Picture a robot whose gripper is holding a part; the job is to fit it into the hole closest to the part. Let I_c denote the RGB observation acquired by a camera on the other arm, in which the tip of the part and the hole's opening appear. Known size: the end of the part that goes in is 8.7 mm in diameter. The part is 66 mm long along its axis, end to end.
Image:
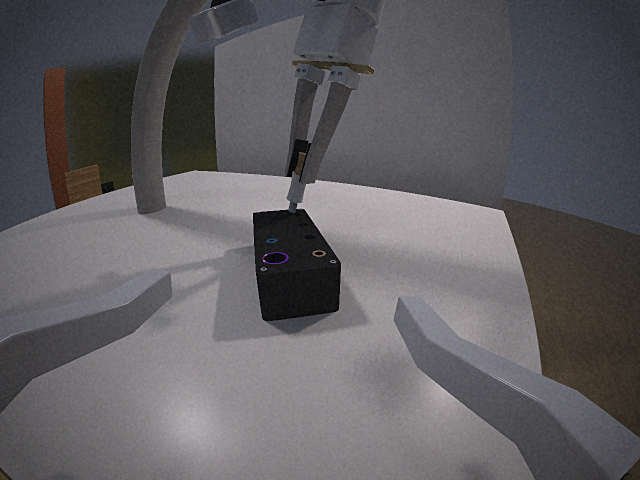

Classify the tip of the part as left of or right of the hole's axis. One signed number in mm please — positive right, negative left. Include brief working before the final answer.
Tip at (291, 211), hole at (297, 214)
Gap along the axis ≈ 2.0 mm
Pushed straight in, it lands at (291, 213)
Its miss has a component of 5.4 px left
Scale that way ≈ 0.9 px/mm
Offset = 5.4 / 0.9 = 6.0 mm
Answer: -6.0
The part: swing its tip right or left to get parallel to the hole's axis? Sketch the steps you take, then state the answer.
Tip at (291, 211)
30 mm back along its center line: (297, 186)
If it were straight, that would be at (291, 185)
The difference has a component of 6.8 px right
At about 0.92 px/mm, that's 6.8 / 0.92 = 7.4 mm
Its top leans asin(7.4 / 30) = 14° that way, so its tip points left
Answer: right
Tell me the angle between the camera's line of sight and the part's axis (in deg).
71
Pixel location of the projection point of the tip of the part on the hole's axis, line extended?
(297, 212)
